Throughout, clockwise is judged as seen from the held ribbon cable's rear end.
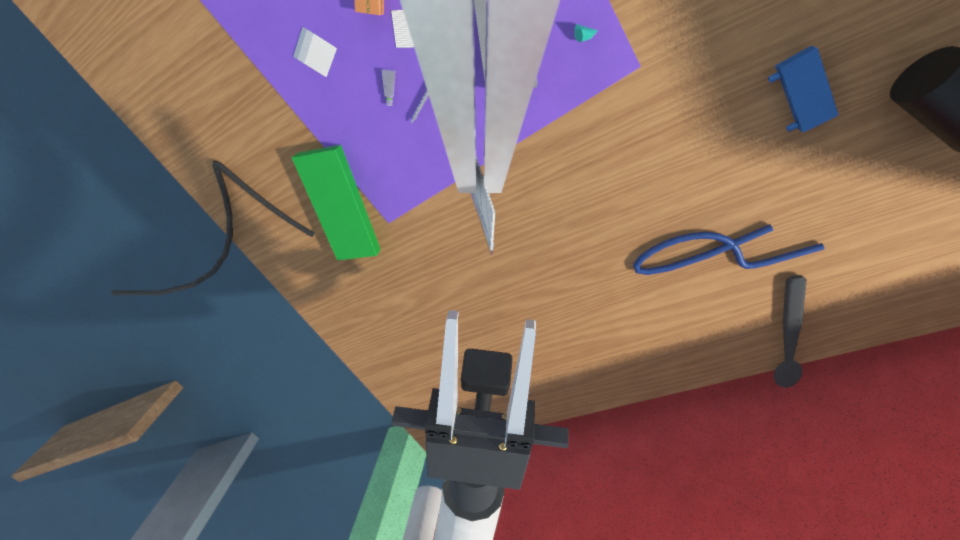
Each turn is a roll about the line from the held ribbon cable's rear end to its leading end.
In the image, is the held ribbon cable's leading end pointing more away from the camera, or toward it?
away

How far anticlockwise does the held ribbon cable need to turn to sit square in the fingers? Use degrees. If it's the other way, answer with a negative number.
-15.9
